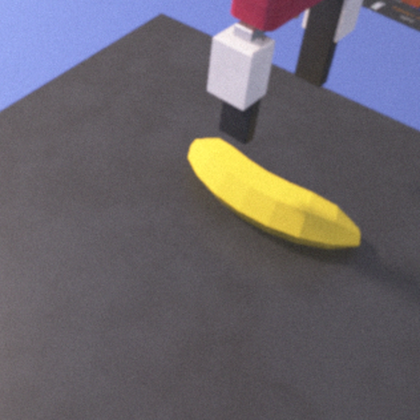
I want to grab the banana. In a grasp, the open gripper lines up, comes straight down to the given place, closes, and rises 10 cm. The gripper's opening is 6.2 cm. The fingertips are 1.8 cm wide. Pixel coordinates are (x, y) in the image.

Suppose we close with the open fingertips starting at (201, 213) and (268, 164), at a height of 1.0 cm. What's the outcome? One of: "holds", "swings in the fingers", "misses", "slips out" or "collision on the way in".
holds
